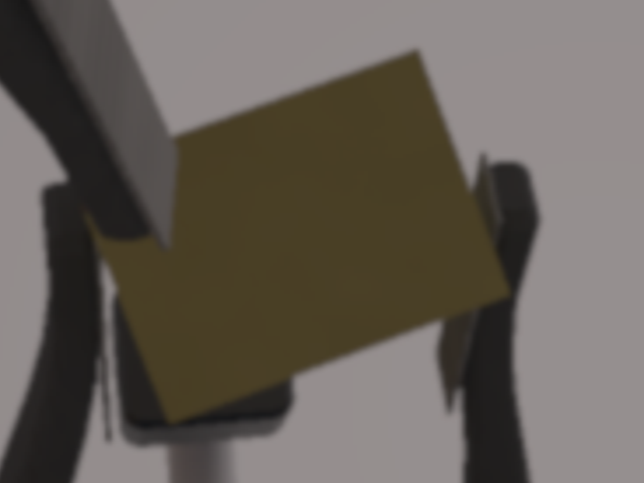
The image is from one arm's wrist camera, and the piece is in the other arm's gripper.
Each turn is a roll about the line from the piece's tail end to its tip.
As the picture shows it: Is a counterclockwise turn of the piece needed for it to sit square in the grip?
No
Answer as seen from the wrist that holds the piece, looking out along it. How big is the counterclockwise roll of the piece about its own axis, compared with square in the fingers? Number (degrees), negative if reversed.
-17
